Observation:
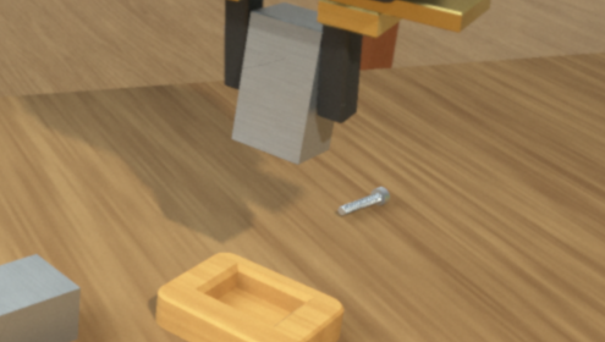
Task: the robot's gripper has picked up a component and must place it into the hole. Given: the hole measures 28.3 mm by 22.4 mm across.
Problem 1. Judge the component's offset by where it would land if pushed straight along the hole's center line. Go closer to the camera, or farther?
Closer.
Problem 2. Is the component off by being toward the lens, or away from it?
Away from the lens, 9.0 mm.
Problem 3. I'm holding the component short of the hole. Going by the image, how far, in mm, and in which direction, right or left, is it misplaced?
2.1 mm, right
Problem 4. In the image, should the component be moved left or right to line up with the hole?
Left
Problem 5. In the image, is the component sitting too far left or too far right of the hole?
Right
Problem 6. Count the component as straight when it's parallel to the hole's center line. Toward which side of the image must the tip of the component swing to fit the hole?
Right
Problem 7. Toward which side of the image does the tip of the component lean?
Left
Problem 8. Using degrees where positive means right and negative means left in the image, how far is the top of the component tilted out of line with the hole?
2°
